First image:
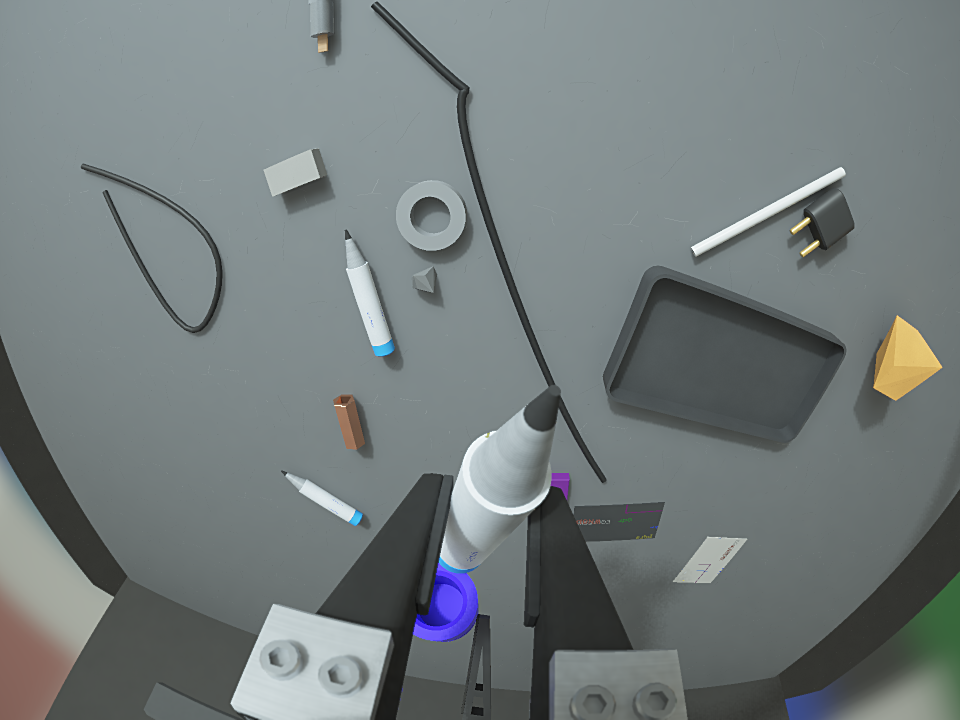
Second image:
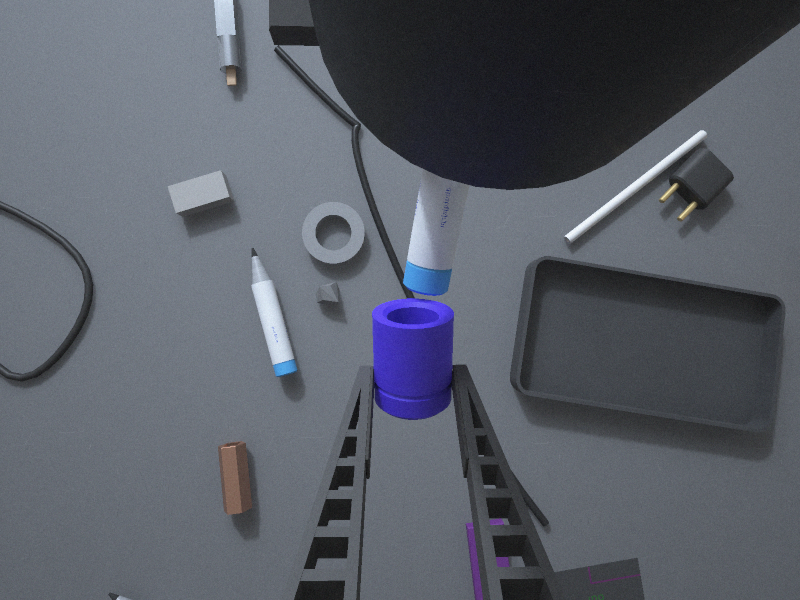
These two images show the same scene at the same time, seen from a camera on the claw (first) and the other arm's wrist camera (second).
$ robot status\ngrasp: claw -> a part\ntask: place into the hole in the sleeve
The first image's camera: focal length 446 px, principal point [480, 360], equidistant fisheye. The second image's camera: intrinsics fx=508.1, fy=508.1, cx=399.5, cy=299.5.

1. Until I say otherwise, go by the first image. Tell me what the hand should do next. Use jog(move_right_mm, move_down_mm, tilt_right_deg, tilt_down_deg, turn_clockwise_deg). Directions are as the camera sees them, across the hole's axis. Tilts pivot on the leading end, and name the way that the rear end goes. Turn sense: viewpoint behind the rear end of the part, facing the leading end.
jog(-7.0, 15.7, -10, -1, 0)
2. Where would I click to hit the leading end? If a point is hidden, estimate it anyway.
[459, 549]
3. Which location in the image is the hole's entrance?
[435, 600]
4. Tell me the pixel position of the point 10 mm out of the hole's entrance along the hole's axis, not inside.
[431, 596]
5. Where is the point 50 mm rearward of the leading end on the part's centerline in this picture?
[490, 500]
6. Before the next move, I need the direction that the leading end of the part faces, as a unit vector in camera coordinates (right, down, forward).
[-0.16, 0.58, 0.80]
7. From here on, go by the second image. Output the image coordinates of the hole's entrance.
[412, 312]
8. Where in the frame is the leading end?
[425, 288]
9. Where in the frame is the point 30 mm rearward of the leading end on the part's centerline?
[441, 199]
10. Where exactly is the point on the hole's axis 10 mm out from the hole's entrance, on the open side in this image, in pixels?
[413, 281]
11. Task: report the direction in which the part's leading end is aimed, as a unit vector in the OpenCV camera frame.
[-0.16, 0.93, 0.33]
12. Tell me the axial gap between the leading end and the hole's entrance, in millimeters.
2.0 mm
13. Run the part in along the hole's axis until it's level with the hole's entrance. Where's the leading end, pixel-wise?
[424, 294]
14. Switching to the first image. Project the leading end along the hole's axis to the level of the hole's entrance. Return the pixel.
[459, 551]
